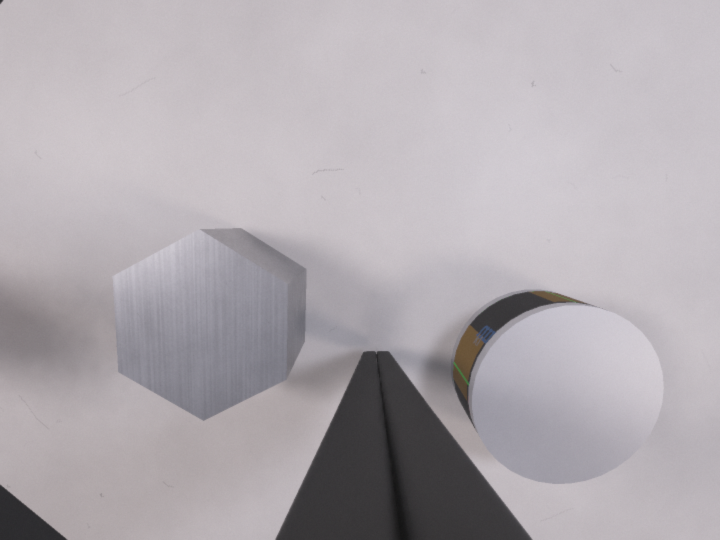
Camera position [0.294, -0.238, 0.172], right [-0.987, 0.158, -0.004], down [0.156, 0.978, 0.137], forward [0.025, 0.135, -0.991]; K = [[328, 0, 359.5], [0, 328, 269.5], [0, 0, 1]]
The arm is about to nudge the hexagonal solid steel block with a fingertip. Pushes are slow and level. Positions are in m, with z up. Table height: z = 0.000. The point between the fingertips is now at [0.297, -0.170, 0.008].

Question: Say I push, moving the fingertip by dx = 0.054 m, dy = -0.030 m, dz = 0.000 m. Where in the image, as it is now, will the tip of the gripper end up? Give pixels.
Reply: [264, 315]

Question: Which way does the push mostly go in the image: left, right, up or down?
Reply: left

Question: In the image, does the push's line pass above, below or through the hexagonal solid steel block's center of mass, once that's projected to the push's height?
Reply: Through it

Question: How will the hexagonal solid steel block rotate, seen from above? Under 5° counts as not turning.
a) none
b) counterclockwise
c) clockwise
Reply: a

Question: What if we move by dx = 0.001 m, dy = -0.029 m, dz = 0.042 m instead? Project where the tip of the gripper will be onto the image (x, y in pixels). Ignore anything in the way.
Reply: [368, 328]
